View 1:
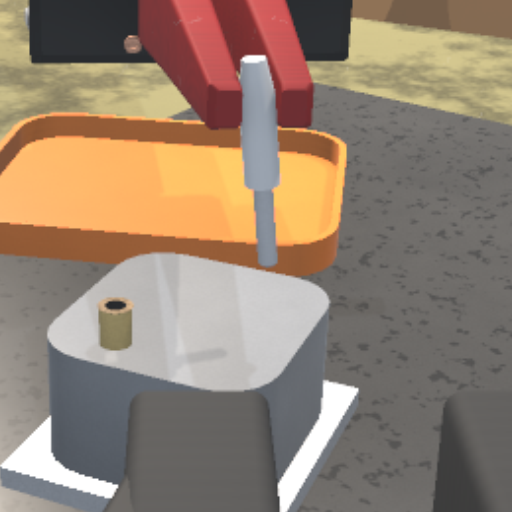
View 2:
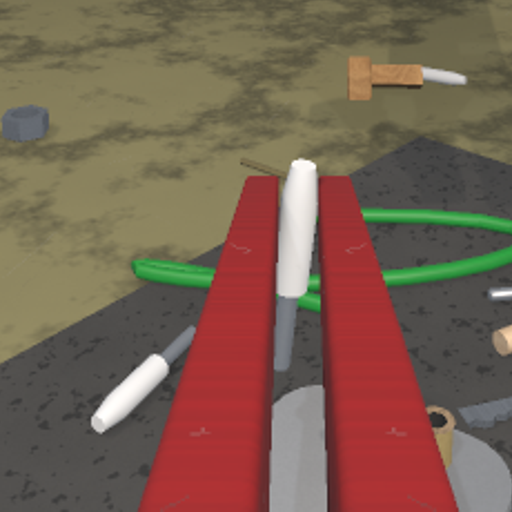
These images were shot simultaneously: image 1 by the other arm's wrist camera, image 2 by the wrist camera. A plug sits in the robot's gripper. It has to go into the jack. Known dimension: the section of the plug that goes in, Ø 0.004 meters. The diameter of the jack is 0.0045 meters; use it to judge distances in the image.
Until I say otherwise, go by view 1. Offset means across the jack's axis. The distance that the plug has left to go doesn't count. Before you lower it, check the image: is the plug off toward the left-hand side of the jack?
No

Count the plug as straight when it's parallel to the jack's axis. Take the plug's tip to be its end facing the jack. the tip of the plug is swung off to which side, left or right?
right

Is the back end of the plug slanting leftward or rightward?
It slants leftward.

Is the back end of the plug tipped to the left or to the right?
left
